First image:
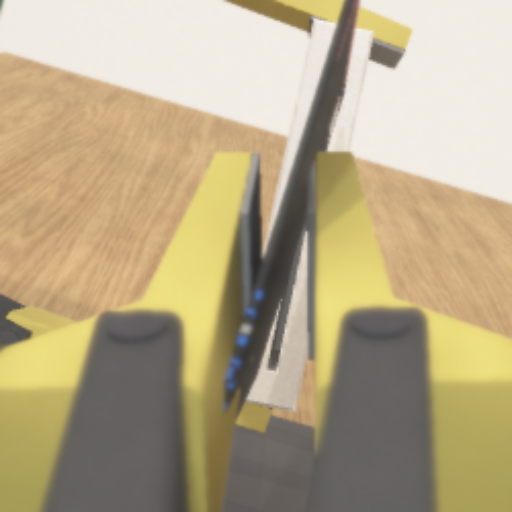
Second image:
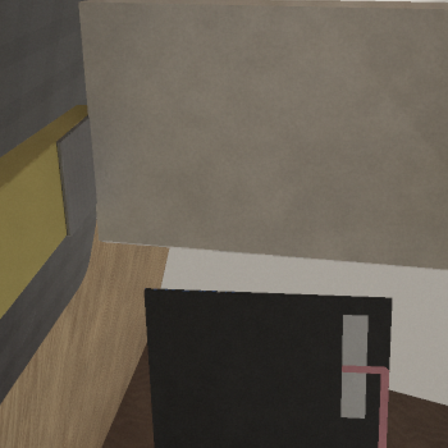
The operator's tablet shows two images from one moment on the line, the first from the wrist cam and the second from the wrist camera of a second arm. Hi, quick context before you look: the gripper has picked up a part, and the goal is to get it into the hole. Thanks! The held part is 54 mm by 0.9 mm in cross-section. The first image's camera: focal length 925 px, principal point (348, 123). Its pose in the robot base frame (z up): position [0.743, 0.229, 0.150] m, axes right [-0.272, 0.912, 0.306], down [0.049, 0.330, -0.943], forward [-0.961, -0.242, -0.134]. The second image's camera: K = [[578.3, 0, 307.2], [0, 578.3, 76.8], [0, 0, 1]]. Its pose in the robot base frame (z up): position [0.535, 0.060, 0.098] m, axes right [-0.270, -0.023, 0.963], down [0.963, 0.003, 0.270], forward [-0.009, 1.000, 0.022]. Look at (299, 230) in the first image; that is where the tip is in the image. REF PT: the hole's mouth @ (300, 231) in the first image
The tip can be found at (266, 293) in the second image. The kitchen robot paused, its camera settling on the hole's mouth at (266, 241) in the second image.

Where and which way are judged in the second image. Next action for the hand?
Twist the part 5° counterclockwise, as seen from its back end. Then push it straight in.
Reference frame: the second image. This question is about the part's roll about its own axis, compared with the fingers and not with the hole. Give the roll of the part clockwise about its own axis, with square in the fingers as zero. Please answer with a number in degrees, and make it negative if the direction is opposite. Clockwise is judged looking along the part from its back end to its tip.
18
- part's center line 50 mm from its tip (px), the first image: (291, 225)
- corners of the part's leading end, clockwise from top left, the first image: (337, 99), (342, 100), (259, 367), (255, 365)
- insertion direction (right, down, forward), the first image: [-0.03, 0.13, 0.99]
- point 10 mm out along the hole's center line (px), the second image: (266, 283)
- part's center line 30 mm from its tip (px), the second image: (268, 410)
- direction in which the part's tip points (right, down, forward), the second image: [0.00, -0.97, -0.22]
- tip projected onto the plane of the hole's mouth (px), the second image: (266, 241)
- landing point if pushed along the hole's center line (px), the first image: (300, 231)
